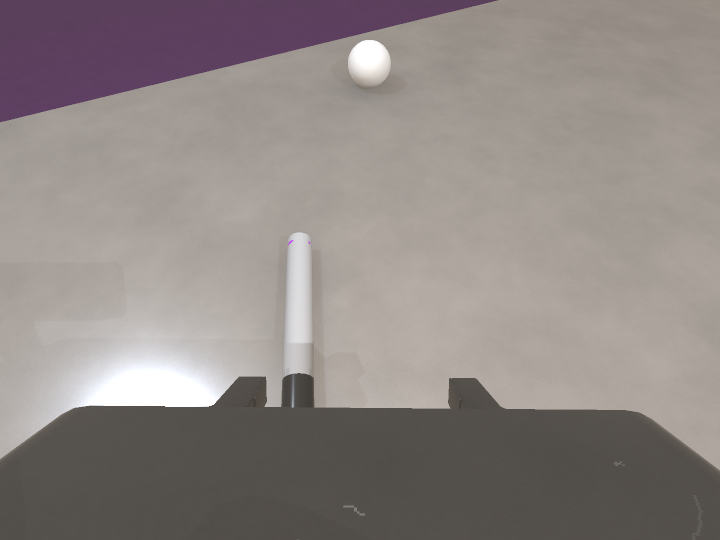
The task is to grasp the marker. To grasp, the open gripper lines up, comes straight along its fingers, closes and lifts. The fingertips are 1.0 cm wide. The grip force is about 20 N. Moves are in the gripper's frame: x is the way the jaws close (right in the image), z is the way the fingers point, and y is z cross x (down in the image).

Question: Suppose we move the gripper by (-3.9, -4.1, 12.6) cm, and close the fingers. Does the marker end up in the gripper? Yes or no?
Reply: Yes

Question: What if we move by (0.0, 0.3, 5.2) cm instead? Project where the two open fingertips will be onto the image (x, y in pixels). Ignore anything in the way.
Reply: (289, 347) and (426, 348)

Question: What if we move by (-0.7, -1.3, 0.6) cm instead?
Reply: (251, 350) and (429, 351)

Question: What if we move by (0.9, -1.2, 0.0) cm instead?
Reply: (289, 358) and (473, 360)

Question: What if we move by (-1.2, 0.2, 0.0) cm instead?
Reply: (233, 393) and (415, 395)

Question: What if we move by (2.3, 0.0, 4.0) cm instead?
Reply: (335, 350) and (480, 351)

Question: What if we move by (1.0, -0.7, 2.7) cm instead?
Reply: (302, 346) and (458, 347)

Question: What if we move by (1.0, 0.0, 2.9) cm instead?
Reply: (303, 359) and (456, 360)

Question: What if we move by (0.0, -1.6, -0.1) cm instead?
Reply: (265, 348) and (450, 350)
